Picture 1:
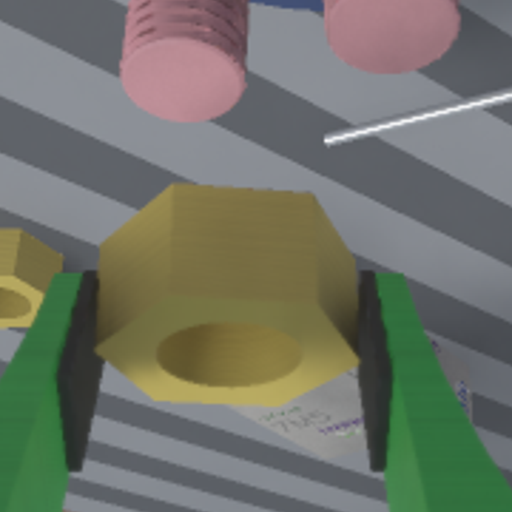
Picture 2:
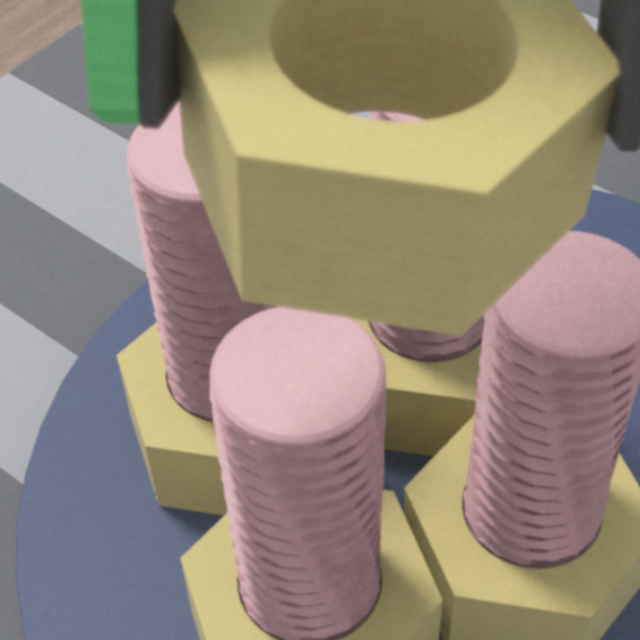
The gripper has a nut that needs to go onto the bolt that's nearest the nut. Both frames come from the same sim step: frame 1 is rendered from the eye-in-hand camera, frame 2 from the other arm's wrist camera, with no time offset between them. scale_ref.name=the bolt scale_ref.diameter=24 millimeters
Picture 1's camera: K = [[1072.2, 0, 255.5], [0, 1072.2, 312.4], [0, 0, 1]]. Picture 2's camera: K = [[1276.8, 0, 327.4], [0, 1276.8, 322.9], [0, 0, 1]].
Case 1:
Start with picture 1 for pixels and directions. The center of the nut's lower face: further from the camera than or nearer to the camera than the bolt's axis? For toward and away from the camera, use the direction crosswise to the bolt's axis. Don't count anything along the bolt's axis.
Further
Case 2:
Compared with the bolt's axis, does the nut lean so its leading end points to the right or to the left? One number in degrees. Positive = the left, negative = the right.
2.9
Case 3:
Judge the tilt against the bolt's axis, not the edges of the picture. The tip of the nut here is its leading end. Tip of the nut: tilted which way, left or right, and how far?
2.9° to the left
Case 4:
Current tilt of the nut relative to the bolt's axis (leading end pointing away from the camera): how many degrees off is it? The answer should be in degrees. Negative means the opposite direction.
-0.8
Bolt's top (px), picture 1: (182, 84)
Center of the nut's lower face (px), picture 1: (229, 250)
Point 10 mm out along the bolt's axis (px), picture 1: (178, 126)
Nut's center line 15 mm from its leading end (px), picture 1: (229, 327)
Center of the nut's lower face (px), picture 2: (381, 186)
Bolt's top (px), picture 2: (296, 367)
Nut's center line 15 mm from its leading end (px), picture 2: (390, 80)
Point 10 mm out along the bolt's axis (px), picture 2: (293, 318)
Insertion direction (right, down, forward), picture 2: [0.02, 0.64, 0.77]
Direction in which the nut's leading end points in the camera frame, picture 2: [-0.03, 0.63, 0.78]
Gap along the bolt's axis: 35 mm
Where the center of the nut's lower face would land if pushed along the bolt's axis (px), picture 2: (377, 382)
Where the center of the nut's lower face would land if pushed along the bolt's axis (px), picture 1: (239, 93)
